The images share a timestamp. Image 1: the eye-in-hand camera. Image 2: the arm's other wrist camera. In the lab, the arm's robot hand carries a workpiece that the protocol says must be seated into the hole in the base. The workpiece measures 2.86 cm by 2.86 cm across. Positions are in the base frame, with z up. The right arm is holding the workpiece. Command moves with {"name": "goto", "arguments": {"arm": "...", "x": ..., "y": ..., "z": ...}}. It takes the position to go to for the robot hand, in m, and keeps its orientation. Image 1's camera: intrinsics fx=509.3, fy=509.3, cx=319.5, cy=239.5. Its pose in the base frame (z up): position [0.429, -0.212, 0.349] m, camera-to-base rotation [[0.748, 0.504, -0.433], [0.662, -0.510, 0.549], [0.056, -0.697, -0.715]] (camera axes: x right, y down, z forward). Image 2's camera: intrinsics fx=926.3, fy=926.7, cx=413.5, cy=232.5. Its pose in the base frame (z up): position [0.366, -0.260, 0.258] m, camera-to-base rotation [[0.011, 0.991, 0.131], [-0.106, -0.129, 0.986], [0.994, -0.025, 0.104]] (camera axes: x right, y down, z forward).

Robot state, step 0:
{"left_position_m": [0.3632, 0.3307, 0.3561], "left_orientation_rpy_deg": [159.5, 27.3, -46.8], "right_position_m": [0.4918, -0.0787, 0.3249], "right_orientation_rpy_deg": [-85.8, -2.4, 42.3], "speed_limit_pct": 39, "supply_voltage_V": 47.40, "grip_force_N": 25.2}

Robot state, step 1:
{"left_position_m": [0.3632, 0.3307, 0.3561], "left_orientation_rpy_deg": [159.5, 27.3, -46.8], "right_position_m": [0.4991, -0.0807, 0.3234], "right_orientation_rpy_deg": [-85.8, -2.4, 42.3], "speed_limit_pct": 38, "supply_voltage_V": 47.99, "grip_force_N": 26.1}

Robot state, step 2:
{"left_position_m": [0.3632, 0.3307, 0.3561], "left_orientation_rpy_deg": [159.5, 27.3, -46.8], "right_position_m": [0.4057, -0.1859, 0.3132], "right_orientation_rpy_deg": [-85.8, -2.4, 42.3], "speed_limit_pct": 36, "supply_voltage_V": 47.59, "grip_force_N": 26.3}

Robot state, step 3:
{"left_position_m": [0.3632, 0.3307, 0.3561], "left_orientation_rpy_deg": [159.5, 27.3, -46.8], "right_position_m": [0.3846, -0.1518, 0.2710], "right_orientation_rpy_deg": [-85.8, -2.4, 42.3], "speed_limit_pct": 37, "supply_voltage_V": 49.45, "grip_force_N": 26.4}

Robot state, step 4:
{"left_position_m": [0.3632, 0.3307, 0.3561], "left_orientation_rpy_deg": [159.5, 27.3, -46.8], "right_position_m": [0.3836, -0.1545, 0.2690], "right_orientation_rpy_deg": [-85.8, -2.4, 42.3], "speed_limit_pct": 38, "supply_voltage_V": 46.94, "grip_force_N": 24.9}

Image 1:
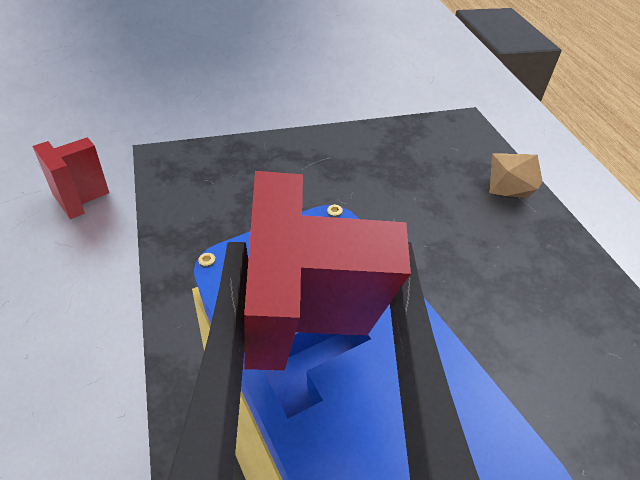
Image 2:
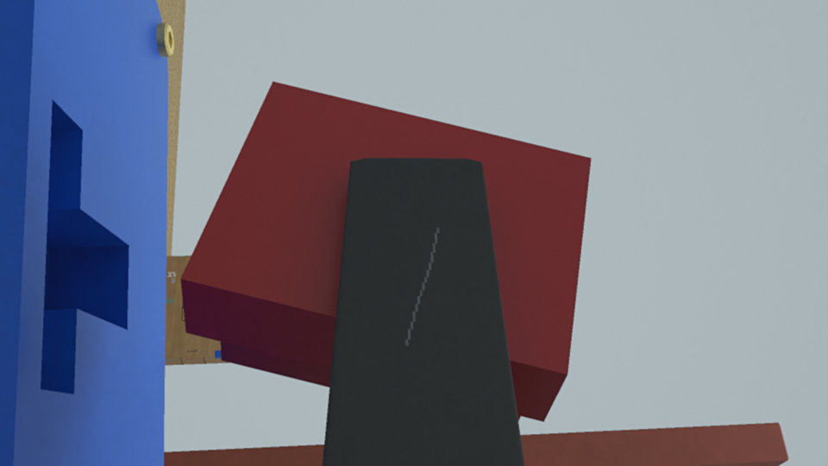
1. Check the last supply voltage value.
46.94 V
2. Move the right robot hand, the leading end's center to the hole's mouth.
{"name": "goto", "arguments": {"arm": "right", "x": 0.3846, "y": -0.1527, "z": 0.2531}}
